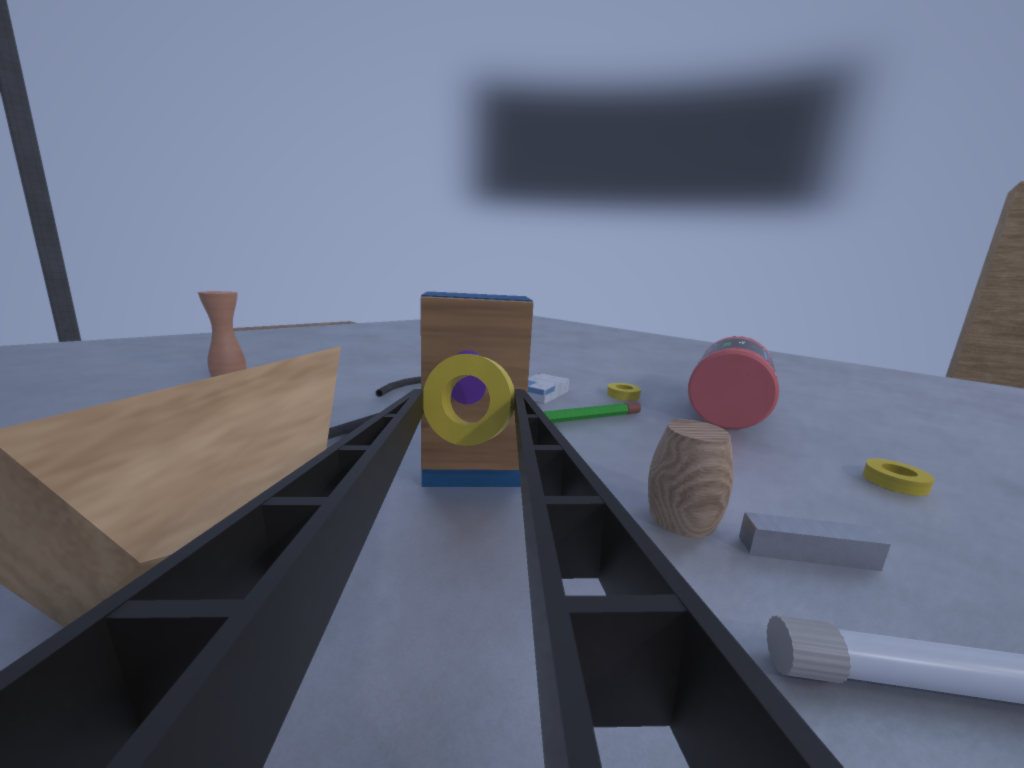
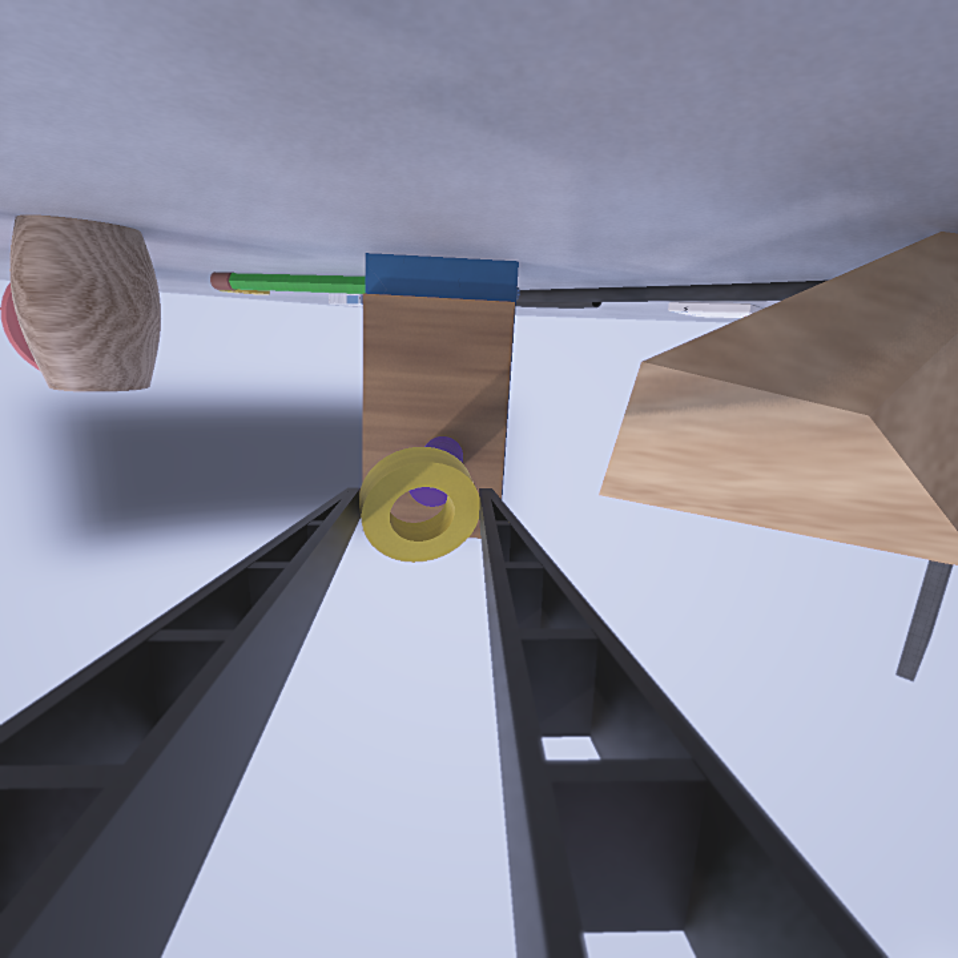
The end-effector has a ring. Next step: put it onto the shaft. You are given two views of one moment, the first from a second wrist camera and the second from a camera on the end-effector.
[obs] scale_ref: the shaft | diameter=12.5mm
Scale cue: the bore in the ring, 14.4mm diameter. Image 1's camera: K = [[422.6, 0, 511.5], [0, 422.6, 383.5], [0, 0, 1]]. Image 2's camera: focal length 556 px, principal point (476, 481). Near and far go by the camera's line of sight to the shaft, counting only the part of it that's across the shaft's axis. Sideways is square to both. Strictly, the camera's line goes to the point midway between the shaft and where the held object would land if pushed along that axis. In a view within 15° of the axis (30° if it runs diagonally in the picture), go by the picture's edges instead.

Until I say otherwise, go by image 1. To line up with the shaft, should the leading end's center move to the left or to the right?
Left
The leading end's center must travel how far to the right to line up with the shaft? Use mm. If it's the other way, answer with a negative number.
-1.9
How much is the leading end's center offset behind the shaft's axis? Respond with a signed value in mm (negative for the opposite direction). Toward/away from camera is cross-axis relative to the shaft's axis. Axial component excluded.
0.2
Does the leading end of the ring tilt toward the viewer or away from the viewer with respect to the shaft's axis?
Away
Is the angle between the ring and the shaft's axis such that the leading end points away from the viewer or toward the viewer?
Away
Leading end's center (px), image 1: (473, 399)
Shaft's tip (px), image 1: (467, 386)
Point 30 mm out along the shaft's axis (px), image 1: (465, 418)
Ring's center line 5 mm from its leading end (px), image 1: (468, 399)
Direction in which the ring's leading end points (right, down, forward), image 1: [0.19, 0.01, 0.98]
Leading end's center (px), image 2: (417, 497)
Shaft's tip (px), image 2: (431, 483)
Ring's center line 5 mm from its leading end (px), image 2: (420, 508)
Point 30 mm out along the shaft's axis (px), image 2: (414, 523)
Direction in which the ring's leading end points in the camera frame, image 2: [-0.24, -0.51, 0.83]
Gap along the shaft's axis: 12.9 mm
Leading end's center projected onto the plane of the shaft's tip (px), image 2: (424, 482)
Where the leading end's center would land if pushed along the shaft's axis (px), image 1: (472, 387)
